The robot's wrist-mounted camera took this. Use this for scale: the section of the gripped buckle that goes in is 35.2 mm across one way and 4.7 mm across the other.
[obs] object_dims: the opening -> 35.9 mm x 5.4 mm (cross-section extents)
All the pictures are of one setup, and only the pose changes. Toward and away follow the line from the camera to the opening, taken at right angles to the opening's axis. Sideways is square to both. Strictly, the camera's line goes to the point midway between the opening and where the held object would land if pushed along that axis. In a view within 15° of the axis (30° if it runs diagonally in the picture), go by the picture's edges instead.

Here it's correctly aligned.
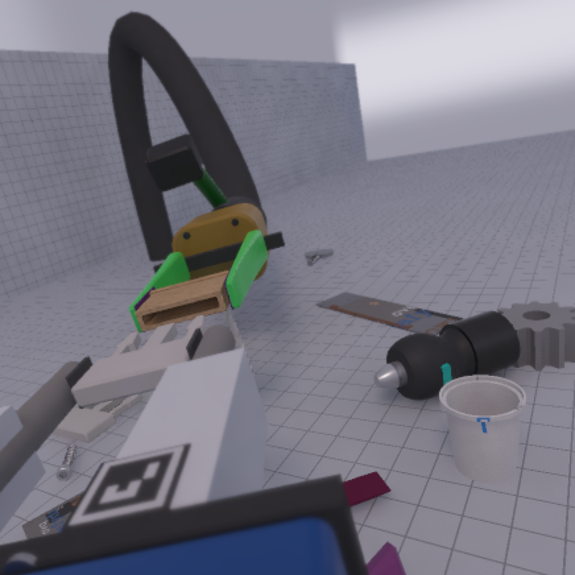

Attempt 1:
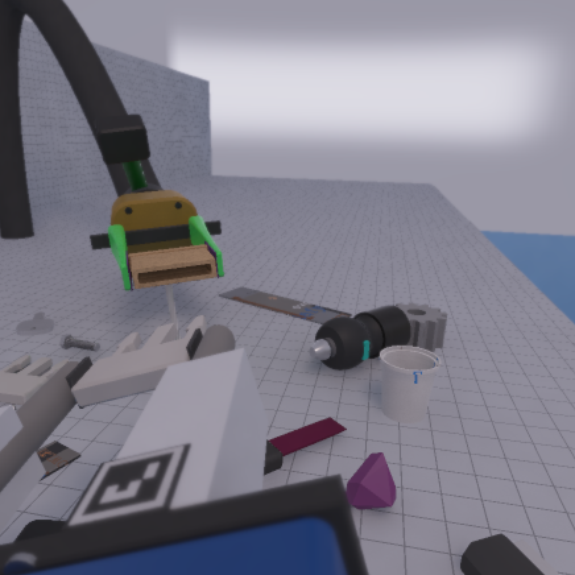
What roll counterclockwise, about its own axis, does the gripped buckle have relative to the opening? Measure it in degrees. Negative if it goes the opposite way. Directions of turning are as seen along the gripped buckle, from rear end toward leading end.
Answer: 12

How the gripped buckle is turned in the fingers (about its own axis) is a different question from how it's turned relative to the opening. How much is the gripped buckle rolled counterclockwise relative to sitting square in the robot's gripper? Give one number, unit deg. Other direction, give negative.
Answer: 0
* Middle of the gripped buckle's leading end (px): (168, 329)

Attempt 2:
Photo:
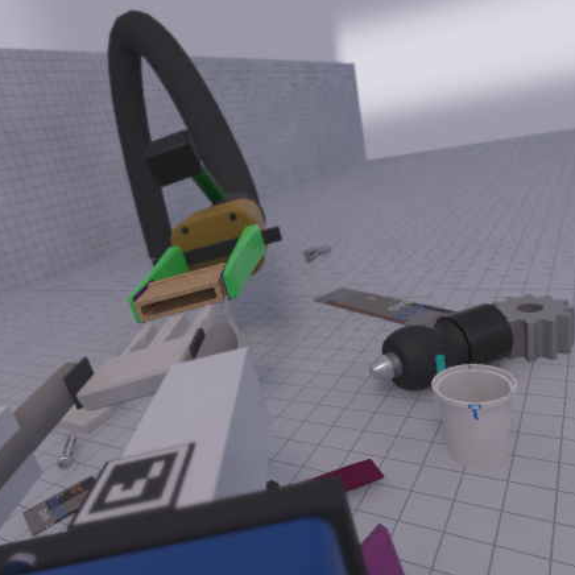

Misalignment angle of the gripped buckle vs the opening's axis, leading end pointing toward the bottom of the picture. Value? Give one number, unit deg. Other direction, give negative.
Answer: -8

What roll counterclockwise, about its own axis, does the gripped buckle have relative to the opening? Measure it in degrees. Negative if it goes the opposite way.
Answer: 6

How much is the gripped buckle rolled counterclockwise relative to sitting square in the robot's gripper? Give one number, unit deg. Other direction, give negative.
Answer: 7
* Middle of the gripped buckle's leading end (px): (180, 319)

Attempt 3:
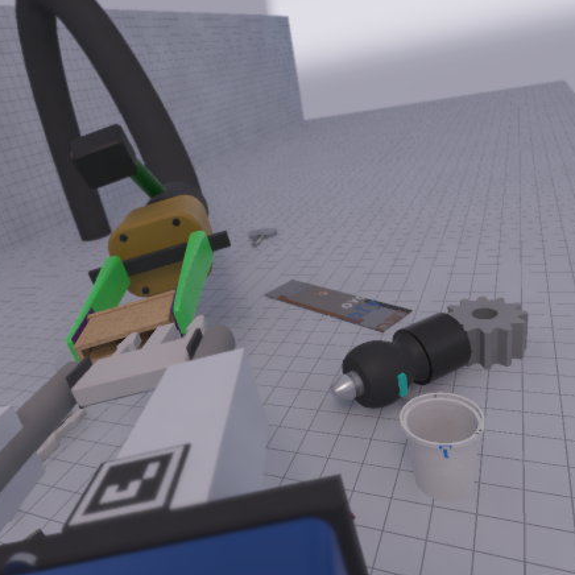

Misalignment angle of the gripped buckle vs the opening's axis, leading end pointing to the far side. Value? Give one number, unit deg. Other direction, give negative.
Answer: 2

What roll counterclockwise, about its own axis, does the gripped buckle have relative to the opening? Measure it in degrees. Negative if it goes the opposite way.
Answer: 0

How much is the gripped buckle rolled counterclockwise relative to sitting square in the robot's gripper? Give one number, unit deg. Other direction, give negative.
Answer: 0
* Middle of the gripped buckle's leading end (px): (168, 329)

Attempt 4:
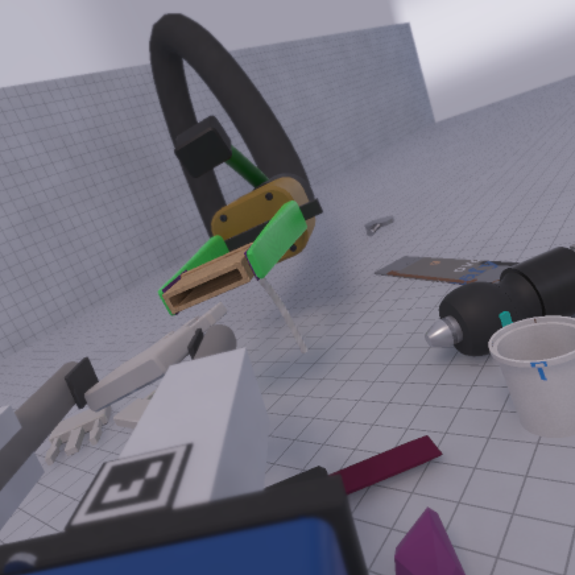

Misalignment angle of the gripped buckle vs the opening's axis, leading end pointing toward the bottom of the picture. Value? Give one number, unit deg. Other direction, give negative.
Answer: -4

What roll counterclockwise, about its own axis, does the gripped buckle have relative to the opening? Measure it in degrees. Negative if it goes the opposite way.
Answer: 9

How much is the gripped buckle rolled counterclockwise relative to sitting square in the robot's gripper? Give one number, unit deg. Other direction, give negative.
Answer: 19
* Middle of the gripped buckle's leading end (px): (196, 323)

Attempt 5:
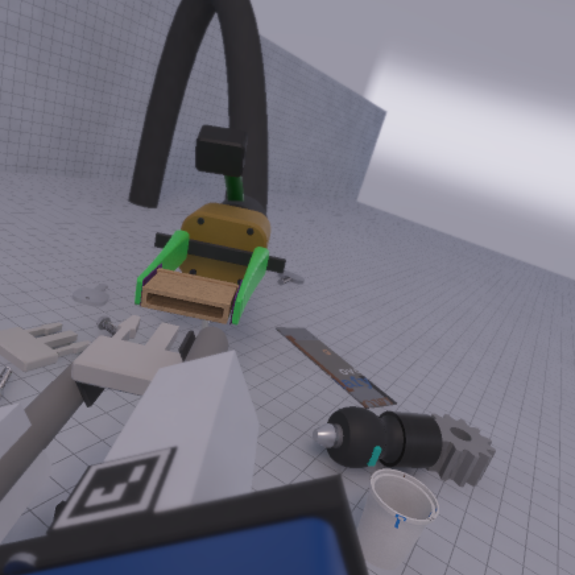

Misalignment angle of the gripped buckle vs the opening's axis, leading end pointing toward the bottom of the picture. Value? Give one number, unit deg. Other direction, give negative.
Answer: 0

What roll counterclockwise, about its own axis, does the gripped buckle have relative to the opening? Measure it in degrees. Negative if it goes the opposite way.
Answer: -2

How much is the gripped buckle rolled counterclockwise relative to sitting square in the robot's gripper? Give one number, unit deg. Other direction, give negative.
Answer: -29
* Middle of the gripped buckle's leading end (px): (170, 329)

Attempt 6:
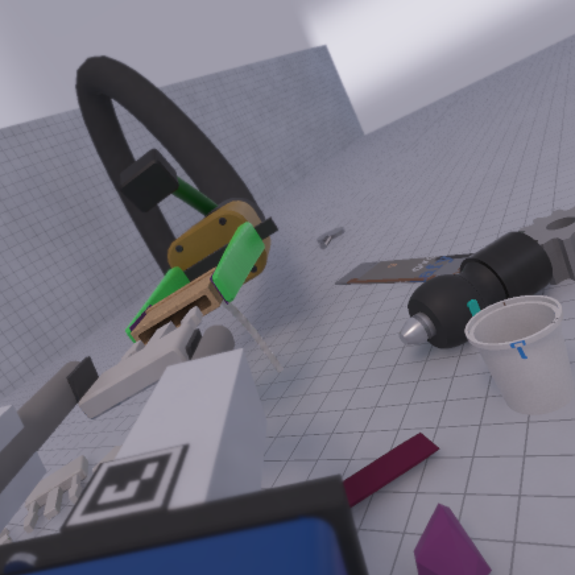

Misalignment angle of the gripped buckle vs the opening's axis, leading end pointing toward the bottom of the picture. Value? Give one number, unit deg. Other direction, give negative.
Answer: 0

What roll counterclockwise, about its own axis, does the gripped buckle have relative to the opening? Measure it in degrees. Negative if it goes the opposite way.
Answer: 0

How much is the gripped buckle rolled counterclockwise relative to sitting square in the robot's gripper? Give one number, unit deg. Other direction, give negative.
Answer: 16
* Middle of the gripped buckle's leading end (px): (168, 329)
